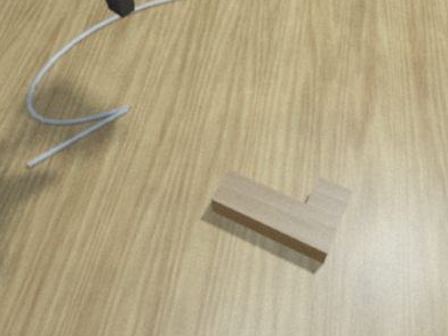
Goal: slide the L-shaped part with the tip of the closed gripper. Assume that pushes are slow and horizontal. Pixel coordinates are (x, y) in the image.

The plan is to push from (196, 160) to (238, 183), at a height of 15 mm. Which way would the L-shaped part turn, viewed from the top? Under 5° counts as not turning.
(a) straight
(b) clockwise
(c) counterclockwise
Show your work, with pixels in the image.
In the image, it goes mostly right.
The center of mass is at (286, 212).
The push's line passes through the center of mass.
Pushing right, through the center of mass, slides it with almost no turn.
Answer: a
